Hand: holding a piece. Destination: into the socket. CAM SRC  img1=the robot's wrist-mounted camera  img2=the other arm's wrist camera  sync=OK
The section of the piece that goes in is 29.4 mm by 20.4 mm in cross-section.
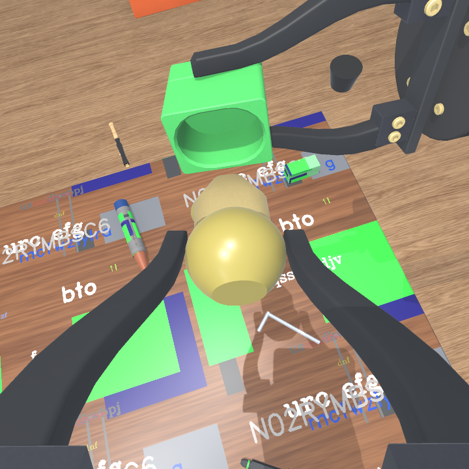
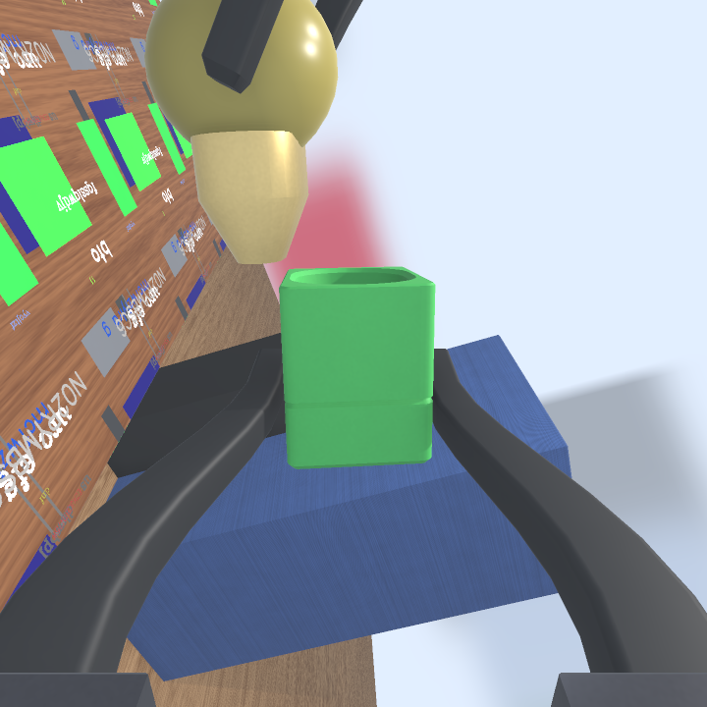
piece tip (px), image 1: (228, 182)
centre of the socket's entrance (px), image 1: (220, 140)
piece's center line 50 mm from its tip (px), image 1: (239, 289)
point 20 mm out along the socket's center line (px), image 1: (219, 176)
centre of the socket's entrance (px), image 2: (351, 274)
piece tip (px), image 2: (262, 259)
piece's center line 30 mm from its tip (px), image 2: (248, 107)
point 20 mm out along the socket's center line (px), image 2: (349, 178)
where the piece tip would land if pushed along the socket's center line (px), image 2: (263, 276)
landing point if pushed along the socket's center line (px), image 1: (228, 176)

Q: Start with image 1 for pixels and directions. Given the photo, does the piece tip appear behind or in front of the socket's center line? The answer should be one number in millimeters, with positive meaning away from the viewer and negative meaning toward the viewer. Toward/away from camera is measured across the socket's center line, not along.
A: 18.7

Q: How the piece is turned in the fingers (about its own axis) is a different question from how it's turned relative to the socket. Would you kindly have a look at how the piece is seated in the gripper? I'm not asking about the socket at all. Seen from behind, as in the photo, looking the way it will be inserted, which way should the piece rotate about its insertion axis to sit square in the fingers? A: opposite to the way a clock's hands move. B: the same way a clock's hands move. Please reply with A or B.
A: B

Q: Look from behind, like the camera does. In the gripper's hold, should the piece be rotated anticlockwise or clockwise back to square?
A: It should be rotated clockwise by 2 degrees.

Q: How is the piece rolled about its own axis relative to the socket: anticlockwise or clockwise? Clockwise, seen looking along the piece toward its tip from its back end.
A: clockwise

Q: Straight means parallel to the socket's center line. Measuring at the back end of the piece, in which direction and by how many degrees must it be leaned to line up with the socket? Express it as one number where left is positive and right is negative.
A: +4°

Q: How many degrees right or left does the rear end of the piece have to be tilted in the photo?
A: 4° left.

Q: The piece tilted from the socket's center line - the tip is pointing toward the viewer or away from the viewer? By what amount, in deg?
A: toward, 1 degree

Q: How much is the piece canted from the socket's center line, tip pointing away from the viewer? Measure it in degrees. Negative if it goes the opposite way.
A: -1

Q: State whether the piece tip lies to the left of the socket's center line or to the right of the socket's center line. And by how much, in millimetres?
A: right, 3.4 mm

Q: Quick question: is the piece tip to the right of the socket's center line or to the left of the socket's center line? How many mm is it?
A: right, 3.4 mm

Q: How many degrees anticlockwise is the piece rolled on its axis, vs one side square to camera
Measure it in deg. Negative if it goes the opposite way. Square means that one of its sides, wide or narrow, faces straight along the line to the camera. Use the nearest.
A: -1
